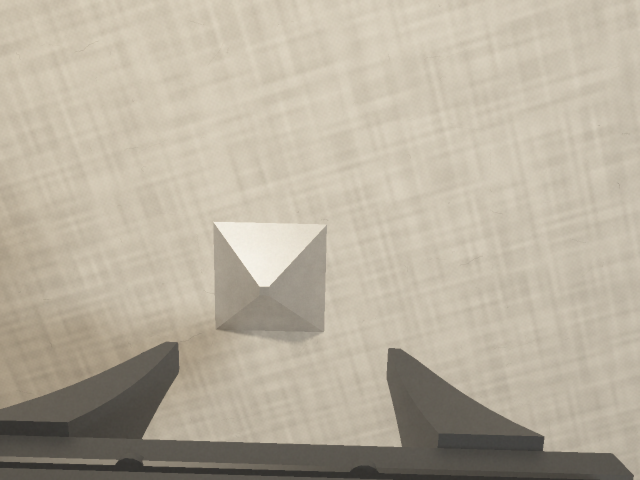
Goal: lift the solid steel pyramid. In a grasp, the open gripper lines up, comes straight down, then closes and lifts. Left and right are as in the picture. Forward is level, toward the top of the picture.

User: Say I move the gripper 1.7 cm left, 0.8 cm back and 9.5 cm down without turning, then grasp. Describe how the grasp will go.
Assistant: It slips out of the fingers as they lift.

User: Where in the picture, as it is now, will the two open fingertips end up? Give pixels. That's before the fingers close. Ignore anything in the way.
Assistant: [205, 287] and [324, 291]

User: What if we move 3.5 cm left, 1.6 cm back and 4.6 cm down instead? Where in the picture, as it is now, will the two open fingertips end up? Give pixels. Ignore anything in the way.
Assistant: [126, 343] and [277, 348]

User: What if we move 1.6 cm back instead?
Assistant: [182, 409] and [385, 415]

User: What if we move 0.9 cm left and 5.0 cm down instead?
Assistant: [195, 300] and [346, 305]

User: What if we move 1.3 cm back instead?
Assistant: [181, 399] and [386, 405]

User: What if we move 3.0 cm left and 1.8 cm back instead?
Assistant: [76, 414] and [278, 420]

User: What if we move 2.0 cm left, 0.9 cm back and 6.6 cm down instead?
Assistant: [182, 309] and [318, 313]

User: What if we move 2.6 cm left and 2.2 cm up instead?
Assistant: [38, 397] and [288, 404]
